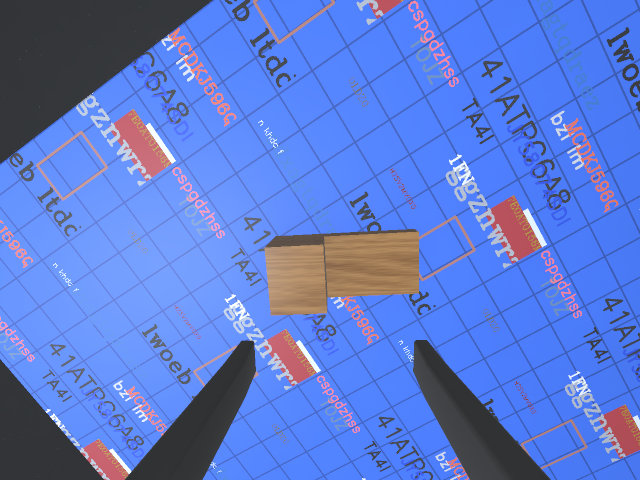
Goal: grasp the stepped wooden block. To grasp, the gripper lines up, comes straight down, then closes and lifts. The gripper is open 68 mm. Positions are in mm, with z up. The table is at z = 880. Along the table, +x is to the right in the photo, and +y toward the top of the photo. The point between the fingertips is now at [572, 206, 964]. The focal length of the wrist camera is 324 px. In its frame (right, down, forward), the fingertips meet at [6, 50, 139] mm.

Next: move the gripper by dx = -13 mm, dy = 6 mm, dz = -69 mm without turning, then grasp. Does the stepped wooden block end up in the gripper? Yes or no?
Yes

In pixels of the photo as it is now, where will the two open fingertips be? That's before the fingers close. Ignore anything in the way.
[259, 289] and [365, 288]
